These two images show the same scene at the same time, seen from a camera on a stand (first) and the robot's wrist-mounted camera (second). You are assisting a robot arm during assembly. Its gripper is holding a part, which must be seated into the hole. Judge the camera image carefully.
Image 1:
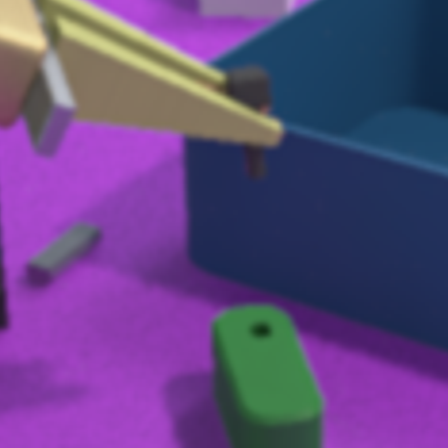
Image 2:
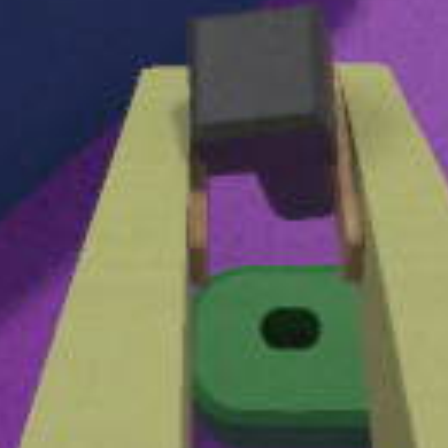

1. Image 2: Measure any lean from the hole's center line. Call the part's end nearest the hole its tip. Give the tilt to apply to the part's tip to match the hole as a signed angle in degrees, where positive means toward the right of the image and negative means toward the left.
-9.6°
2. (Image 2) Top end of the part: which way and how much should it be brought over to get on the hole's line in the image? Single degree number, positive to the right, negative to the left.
9.6°
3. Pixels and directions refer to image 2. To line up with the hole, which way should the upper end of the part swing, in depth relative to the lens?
Away from the lens
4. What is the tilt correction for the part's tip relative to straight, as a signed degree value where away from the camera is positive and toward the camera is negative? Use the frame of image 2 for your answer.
-3.4°
